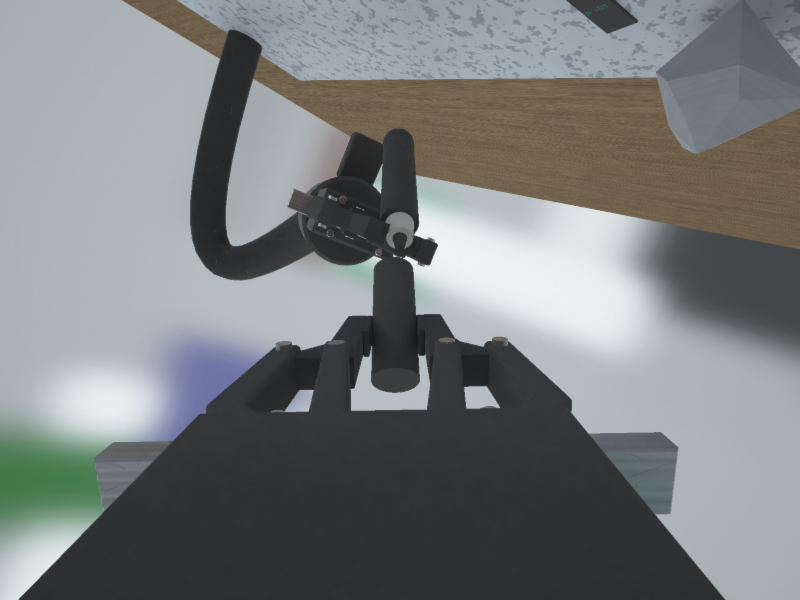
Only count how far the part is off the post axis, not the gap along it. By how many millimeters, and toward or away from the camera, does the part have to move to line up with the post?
4.4 mm toward the camera.
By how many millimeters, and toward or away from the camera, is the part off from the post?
4.4 mm away from the camera.
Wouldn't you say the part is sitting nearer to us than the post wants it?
No
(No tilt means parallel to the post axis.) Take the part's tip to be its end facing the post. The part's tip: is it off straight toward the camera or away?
Toward, by 6°.
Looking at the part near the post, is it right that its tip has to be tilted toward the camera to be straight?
No
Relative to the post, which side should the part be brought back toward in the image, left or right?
Right
